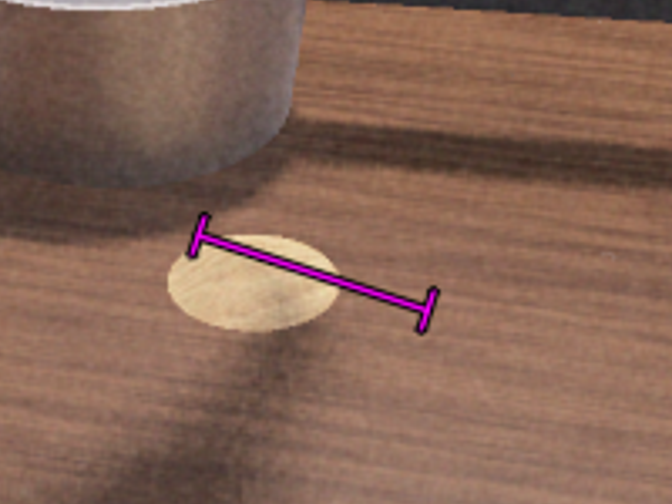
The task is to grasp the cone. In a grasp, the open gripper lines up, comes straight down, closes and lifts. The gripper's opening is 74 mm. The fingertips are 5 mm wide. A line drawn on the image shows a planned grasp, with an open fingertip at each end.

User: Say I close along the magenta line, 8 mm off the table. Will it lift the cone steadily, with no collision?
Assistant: No.
